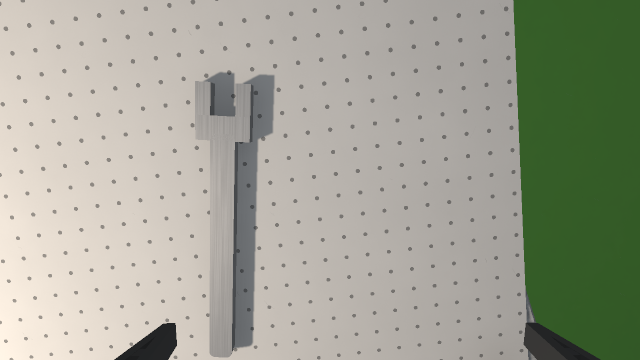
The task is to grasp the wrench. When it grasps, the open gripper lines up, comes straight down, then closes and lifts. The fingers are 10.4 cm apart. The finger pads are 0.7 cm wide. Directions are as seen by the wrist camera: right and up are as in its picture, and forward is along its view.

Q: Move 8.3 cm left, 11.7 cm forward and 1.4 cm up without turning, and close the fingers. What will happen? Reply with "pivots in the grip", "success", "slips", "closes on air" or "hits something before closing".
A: closes on air
